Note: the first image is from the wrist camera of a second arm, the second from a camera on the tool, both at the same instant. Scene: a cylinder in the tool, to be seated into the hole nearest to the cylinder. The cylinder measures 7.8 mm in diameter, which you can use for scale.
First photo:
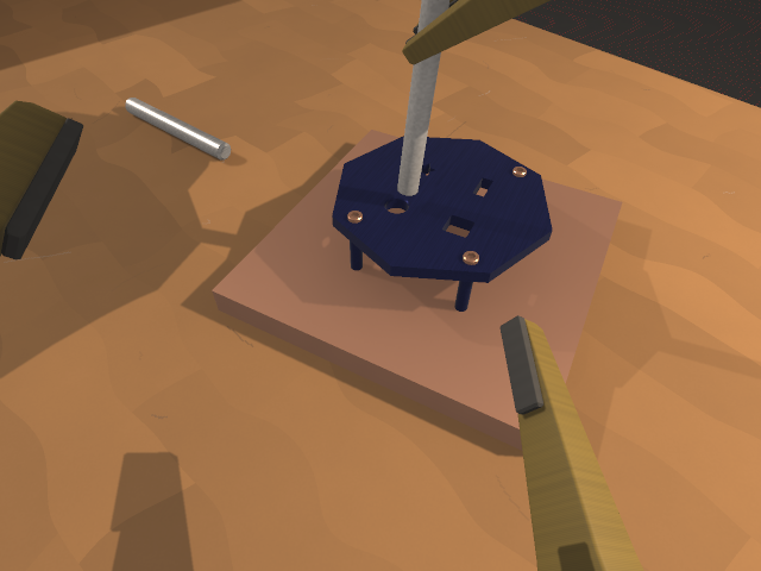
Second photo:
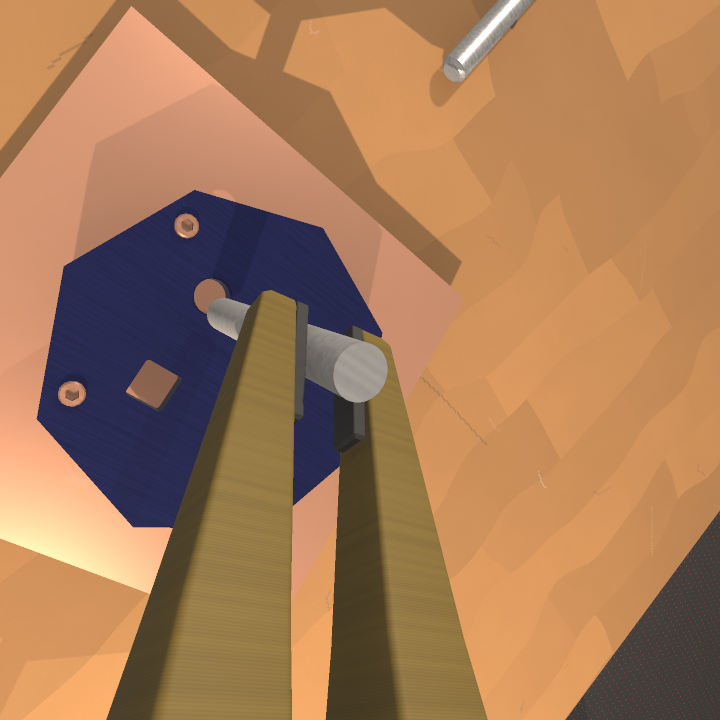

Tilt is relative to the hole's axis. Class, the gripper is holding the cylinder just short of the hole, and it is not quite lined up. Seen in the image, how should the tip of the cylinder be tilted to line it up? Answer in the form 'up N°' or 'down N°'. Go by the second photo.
down 3.9°
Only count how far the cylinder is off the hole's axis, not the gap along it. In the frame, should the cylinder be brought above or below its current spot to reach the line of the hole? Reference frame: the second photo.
Above
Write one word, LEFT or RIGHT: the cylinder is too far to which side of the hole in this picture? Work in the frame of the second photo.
RIGHT
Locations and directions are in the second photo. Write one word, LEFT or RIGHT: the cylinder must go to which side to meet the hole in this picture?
LEFT
